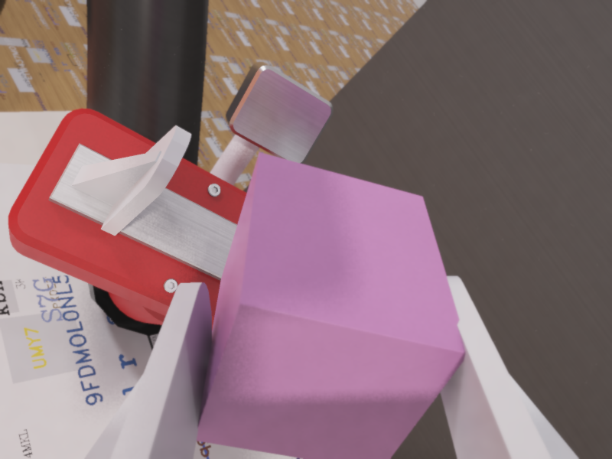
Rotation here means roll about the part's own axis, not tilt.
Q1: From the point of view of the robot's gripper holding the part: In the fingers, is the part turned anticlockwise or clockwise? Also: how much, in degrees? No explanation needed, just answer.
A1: 19° clockwise
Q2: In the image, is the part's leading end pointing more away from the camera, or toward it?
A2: away
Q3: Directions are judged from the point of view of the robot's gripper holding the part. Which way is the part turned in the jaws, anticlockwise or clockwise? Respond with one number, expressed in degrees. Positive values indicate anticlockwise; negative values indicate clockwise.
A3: -19
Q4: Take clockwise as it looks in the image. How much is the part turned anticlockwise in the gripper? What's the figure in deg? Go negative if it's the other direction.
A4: -19
